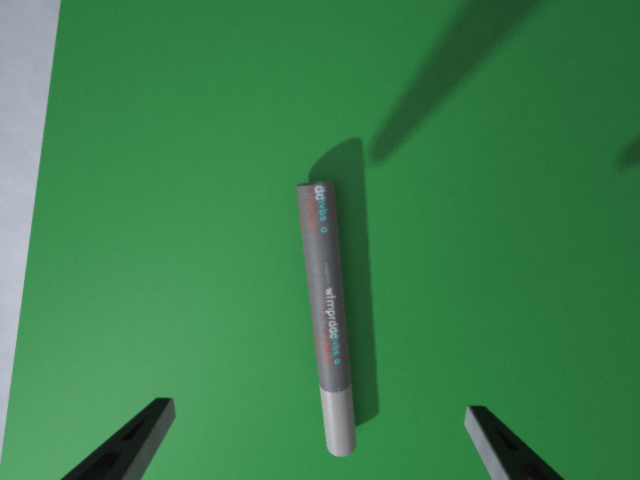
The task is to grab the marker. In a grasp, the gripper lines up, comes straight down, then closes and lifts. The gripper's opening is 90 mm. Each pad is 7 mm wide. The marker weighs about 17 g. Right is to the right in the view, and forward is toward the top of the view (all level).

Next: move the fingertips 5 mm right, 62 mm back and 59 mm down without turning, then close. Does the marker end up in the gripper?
Yes.
